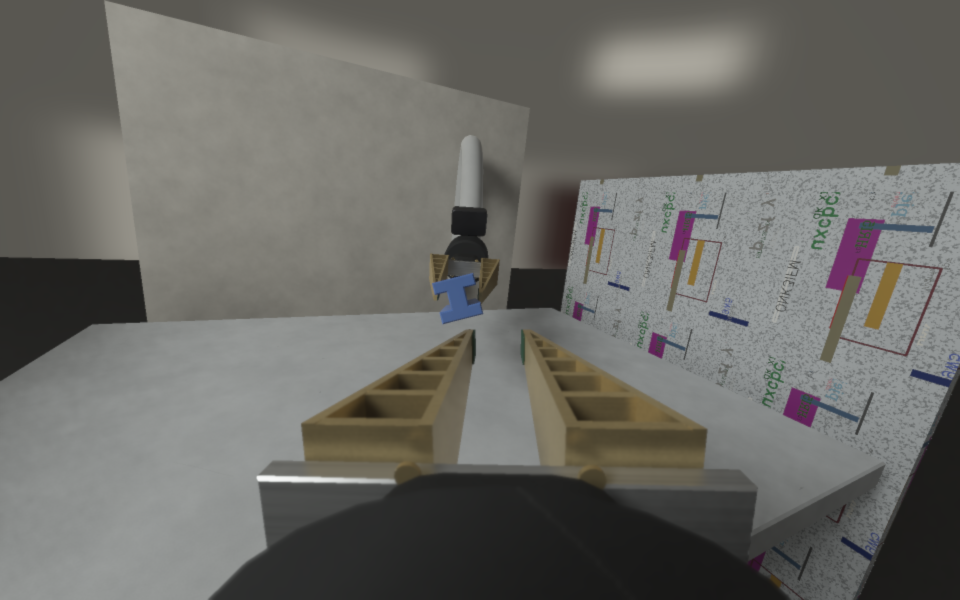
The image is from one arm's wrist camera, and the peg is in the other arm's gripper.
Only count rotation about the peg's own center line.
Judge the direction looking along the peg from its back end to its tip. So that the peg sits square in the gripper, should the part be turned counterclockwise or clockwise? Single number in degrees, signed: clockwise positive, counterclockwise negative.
-18.9
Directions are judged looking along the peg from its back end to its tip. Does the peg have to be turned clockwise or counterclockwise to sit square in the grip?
Counterclockwise
